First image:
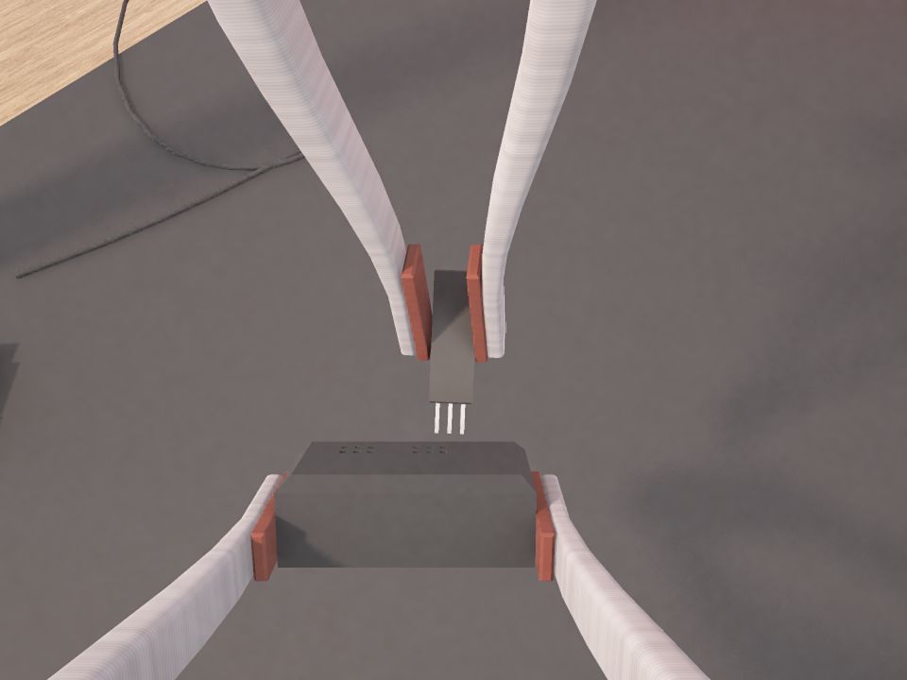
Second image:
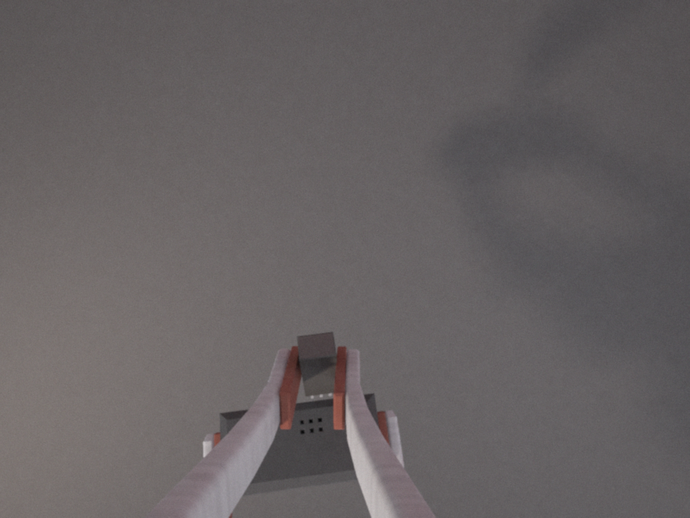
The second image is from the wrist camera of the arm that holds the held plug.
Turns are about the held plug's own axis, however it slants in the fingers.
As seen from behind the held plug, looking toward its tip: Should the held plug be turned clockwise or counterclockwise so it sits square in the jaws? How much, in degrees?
9 deg clockwise
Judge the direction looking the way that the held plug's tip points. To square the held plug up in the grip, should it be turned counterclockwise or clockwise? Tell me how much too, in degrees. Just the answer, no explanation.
9 deg clockwise
